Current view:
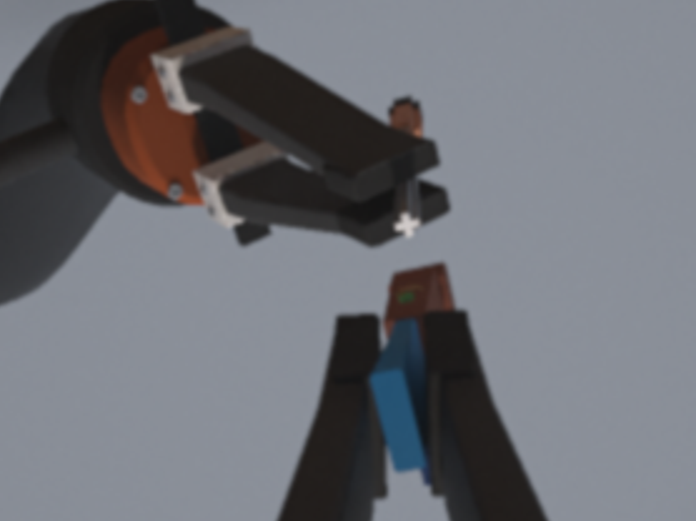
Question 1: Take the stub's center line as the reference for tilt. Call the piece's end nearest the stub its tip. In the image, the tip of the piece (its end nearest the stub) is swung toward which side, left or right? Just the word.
right
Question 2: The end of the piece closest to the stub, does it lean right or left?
It leans right.
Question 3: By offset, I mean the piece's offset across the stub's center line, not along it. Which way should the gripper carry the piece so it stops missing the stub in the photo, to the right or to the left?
It should carry it to the left.
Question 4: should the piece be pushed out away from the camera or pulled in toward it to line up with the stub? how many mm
pulled in toward the camera, 2.5 mm
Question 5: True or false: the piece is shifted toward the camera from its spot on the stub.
False
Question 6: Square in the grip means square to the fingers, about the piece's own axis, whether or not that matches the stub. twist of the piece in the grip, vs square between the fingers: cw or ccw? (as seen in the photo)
ccw
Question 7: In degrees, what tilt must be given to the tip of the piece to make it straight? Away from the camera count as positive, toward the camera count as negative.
-12.1°
